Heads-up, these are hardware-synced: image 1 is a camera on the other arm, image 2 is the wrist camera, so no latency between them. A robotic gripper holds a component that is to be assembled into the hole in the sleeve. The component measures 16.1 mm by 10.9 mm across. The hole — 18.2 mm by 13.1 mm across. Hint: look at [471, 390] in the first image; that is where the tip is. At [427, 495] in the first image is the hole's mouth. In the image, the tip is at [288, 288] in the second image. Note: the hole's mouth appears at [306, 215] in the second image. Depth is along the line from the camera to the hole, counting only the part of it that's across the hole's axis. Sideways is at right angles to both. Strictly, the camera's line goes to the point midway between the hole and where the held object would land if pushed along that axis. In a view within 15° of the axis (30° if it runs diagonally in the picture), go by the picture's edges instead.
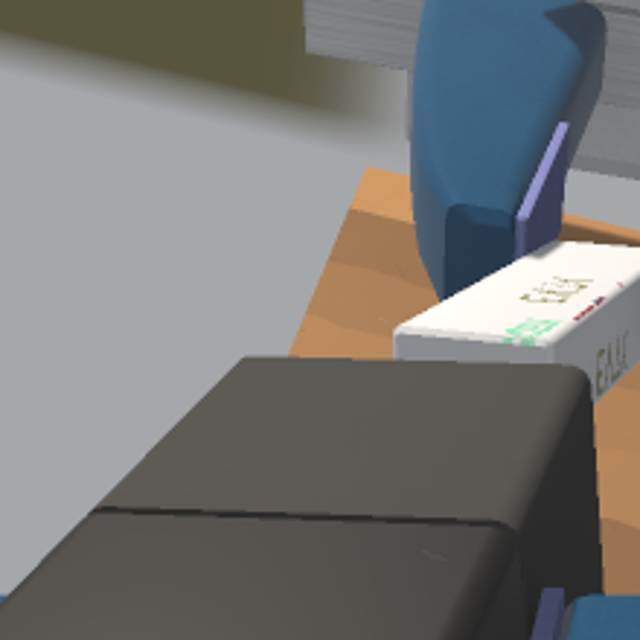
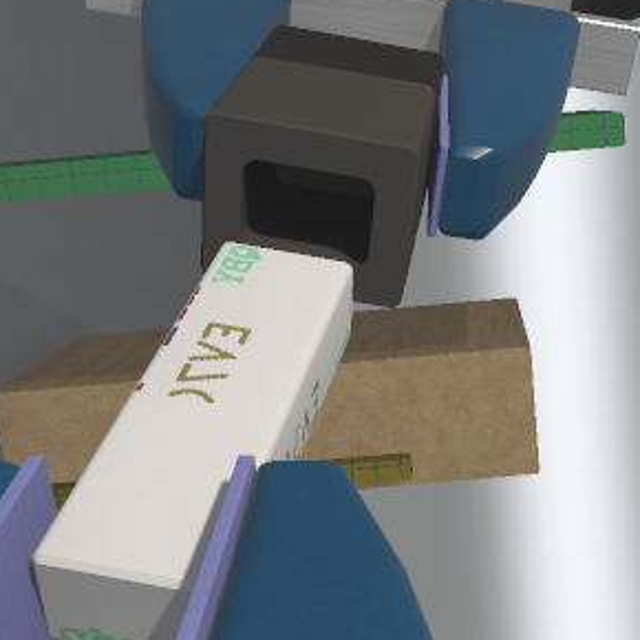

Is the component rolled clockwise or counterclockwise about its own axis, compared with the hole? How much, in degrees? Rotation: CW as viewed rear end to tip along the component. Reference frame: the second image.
2° counterclockwise
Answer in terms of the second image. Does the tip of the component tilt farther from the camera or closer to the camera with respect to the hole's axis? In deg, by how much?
9° closer
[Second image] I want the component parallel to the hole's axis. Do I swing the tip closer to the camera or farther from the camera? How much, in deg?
9° farther
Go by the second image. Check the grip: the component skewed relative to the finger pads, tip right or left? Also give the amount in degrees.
9° right
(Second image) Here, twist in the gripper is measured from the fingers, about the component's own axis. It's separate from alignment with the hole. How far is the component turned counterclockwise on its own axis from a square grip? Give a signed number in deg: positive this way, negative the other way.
-6
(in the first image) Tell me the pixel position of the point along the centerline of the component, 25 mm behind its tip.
[544, 336]
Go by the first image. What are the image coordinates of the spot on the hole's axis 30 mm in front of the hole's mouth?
[503, 365]
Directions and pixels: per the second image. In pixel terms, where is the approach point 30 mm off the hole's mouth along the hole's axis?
[264, 309]
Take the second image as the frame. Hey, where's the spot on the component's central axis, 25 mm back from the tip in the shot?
[226, 411]
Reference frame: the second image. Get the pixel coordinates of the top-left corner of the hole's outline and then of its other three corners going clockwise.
[242, 157], [376, 180], [367, 269], [239, 248]
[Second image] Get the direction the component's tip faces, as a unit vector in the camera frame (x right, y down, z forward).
[0.14, -0.67, 0.72]
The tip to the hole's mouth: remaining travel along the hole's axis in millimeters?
23.5 mm
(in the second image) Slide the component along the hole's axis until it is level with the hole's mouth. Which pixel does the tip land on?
[318, 217]
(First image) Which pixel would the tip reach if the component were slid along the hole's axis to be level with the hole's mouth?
[407, 495]
